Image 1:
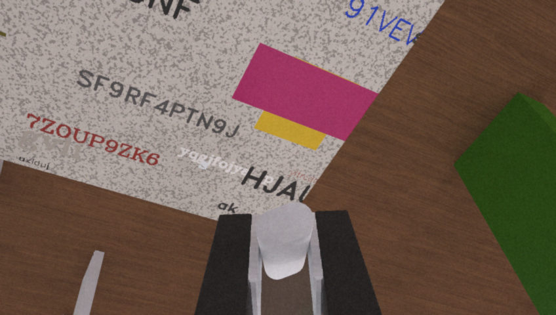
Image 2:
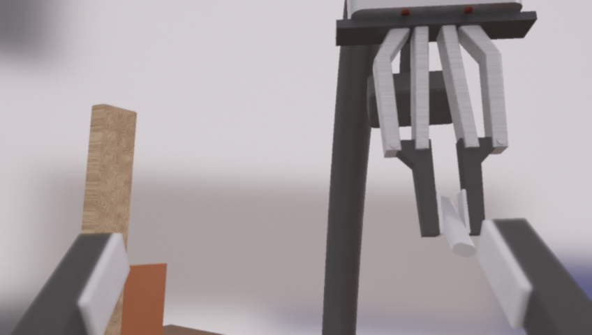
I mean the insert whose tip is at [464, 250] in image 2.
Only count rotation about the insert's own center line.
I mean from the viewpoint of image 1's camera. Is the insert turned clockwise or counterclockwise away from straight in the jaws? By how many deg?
counterclockwise, 19 degrees

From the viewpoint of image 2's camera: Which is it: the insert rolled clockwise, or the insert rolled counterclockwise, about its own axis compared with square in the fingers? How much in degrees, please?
clockwise, 19 degrees
